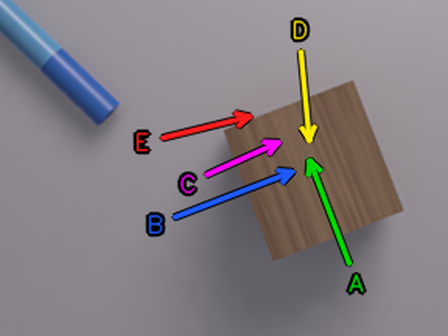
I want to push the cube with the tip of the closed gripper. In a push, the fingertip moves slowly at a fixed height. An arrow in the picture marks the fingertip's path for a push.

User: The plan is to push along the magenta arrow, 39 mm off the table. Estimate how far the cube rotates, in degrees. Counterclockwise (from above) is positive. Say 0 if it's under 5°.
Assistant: -28
